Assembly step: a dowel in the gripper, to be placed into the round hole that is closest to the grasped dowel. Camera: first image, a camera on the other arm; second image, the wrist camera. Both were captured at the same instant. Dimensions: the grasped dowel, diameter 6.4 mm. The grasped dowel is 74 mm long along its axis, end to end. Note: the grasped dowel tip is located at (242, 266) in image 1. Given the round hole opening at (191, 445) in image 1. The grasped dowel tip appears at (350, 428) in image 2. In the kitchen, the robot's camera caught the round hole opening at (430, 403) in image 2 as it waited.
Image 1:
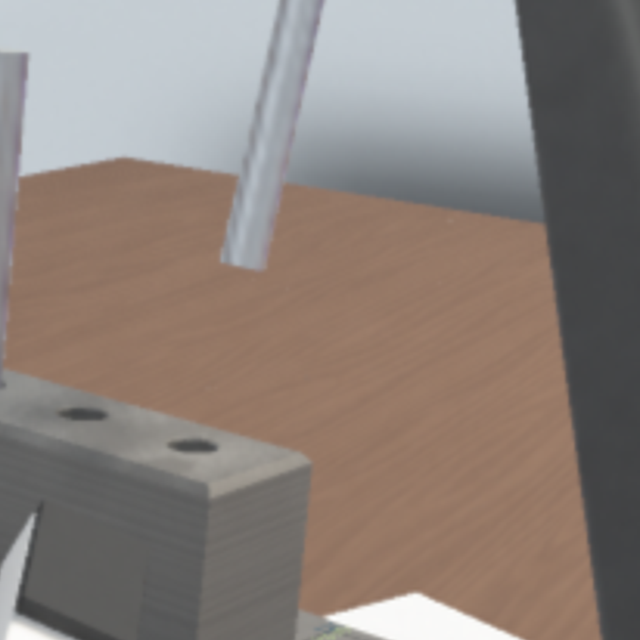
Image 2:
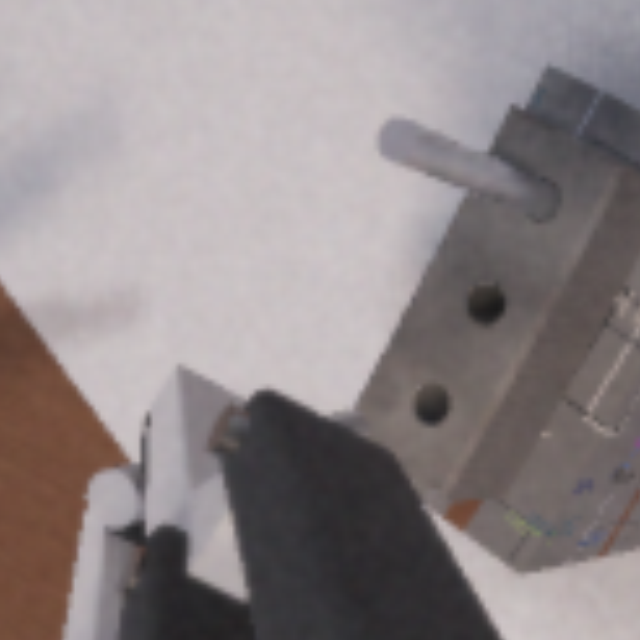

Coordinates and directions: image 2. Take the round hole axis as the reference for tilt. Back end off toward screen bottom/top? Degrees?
Toward screen bottom, 6.3°
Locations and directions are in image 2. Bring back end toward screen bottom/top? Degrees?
Toward screen top, 6.3°
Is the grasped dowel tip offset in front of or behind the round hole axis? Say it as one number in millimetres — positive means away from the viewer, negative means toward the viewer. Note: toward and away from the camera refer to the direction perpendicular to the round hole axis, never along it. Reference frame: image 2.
0.6
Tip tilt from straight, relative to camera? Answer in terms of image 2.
10.6° away from the camera.
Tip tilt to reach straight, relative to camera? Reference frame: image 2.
10.6° toward the camera.
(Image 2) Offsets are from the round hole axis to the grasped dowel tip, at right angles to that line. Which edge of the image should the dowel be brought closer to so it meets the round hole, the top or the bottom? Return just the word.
top
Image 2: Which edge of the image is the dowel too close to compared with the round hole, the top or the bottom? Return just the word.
bottom
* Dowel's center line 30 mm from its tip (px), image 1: (288, 58)
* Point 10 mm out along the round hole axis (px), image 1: (198, 376)
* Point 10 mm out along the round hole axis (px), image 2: (404, 402)
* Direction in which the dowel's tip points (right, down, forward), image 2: [0.45, -0.05, 0.89]
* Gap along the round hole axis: 26.4 mm
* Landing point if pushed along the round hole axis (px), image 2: (426, 431)
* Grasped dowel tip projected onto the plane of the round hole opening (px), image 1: (224, 450)
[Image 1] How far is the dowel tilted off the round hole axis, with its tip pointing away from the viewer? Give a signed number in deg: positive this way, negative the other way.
-9.9
